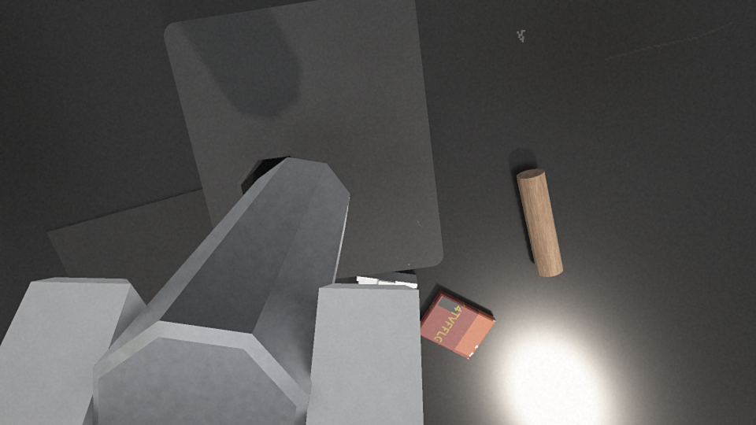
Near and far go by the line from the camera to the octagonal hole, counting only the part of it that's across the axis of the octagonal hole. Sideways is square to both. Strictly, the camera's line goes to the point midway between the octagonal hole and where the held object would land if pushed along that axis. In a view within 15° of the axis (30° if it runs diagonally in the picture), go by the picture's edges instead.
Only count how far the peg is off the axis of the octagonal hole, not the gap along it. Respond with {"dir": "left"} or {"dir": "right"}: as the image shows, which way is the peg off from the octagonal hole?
{"dir": "right"}
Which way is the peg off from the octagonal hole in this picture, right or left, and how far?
Right, 6 mm
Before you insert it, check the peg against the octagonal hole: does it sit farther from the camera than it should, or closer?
Closer
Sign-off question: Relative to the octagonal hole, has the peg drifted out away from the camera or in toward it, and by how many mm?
In toward the camera, 13 mm
